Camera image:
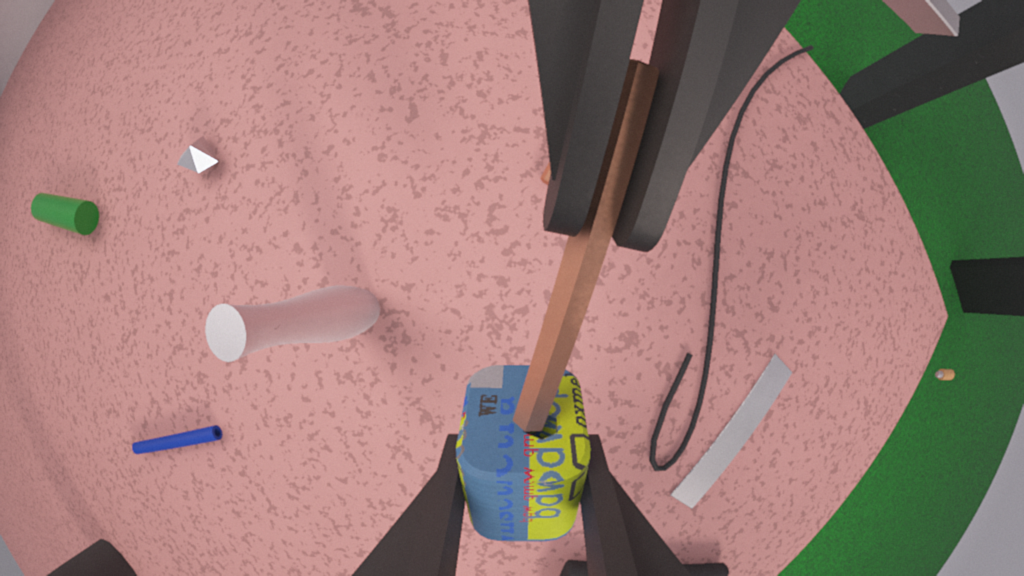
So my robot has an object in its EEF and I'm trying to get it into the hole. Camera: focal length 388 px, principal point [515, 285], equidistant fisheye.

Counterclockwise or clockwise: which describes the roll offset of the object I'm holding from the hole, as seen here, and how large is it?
Clockwise, 15°.

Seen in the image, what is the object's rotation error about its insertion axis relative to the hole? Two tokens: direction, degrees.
clockwise 15

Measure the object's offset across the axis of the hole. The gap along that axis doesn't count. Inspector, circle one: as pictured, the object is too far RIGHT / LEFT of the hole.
Left

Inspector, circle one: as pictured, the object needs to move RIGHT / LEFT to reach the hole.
Right

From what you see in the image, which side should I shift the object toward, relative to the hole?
The right

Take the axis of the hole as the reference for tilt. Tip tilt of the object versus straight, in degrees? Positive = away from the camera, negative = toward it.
-3°

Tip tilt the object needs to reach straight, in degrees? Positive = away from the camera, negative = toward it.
+3°

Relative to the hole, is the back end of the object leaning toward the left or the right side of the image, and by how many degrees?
Toward the right side, 13 degrees

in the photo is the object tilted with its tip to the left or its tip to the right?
left

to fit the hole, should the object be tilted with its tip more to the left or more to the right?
right
